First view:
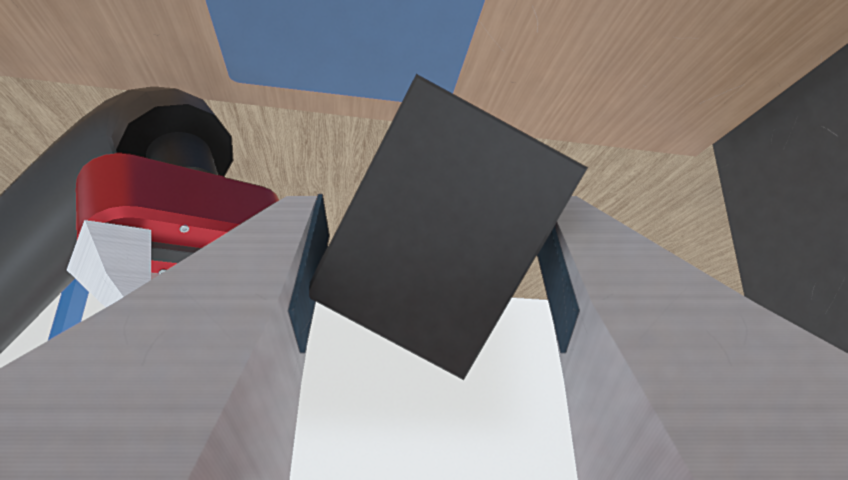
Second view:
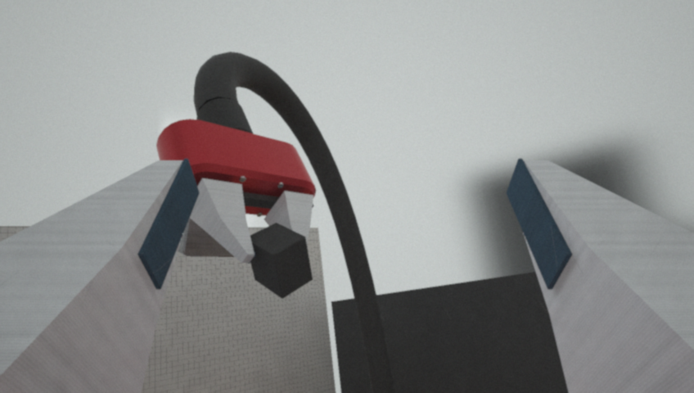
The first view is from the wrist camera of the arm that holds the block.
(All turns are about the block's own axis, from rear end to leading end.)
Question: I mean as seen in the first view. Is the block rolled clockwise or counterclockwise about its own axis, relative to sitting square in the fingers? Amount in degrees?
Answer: 28.1° clockwise

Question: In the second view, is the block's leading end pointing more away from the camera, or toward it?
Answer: toward

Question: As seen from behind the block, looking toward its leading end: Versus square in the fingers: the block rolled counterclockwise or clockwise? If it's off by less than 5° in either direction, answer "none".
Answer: clockwise
